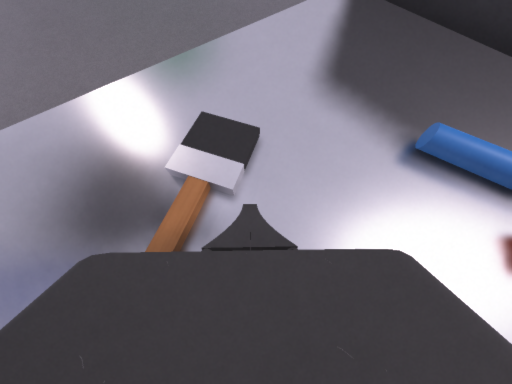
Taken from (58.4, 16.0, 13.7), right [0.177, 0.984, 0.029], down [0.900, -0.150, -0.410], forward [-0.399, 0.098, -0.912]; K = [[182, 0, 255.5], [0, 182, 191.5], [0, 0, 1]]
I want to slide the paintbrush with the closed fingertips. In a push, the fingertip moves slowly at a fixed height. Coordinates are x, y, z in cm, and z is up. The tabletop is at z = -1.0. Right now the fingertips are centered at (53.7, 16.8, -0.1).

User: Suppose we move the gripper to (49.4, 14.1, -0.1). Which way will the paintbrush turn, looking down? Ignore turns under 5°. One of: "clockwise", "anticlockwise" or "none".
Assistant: anticlockwise
